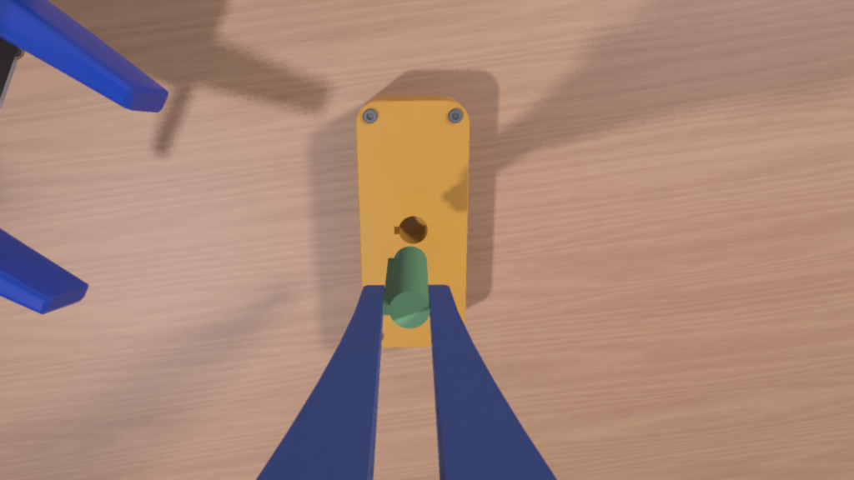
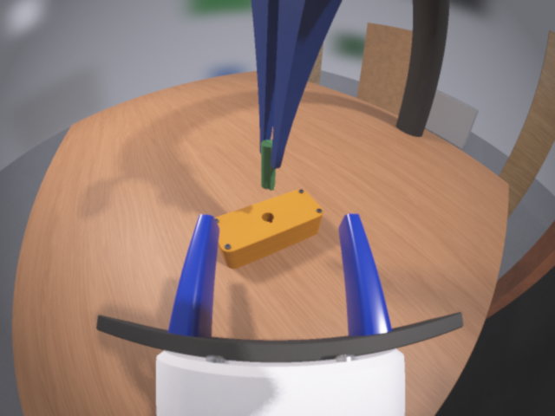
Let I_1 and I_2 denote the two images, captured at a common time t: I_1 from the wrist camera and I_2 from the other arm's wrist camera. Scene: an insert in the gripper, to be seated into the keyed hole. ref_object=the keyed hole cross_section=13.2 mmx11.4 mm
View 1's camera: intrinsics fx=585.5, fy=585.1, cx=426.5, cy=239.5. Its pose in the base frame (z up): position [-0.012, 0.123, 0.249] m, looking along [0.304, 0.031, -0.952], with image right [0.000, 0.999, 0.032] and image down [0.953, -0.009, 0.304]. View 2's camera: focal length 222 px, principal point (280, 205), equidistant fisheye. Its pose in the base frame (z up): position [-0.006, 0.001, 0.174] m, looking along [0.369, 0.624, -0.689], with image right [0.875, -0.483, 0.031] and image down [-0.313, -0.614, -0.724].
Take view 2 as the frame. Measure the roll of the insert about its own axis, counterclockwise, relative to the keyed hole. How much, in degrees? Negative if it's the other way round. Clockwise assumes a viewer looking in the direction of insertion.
-1
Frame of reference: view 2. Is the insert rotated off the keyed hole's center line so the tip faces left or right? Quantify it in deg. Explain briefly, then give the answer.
Tip at (267, 185)
30 mm back along its center line: (268, 151)
If it were straight, that would be at (267, 151)
The difference has a component of 1.0 px right
At about 1.42 px/mm, that's 1.0 / 1.42 = 0.7 mm
Its tail end leans asin(0.7 / 30) = 1° that way, so its tip points left
Answer: 1° left
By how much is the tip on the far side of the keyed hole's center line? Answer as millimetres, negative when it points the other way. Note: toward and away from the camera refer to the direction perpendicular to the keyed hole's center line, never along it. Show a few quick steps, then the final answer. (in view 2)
View 2: tip at (267, 185), keyed hole at (267, 216)
View 1: tip at (410, 261), keyed hole at (413, 230)
Let g be the gap along the axis, d the offset away from view 2's camera, and s the offset to the right in view 2
s ≈ 0.3 mm
In view 2 it looks 25.0 mm out along the axis: 0.69 g + 0.73 d = 25.0
In view 1 it looks -1.3 mm across the axis (right is positive): 0.89 d - 0.47 s = -1.3
Solving: g = 37.6 mm, d = -1.3 mm
Answer: -1.3
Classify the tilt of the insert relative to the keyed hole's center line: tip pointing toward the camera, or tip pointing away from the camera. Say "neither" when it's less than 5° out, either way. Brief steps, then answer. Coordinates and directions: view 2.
Tip at (267, 185)
30 mm back along its center line: (268, 151)
If it were straight, that would be at (267, 151)
The difference has a component of 0.0 px toward the camera
At about 0.7 px/mm, that's 0.0 / 0.7 = 0.0 mm
Its tail end leans asin(0.0 / 30) = 0° that way
Answer: neither
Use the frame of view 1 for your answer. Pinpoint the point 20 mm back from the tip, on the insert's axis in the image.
(409, 285)
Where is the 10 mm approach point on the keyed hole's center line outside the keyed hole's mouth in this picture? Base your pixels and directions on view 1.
(413, 237)
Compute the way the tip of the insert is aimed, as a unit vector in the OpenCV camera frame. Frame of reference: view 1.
[-0.02, -0.32, 0.95]
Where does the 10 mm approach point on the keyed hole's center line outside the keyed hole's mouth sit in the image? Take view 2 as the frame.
(267, 209)
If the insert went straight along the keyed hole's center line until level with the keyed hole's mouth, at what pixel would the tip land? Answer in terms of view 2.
(268, 217)
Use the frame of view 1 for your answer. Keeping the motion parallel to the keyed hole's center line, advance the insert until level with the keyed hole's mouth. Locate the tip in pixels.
(409, 229)
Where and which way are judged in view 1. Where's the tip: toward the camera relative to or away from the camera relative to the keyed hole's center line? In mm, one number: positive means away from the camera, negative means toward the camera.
-0.4
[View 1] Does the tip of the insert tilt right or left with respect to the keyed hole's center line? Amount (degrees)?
1° right
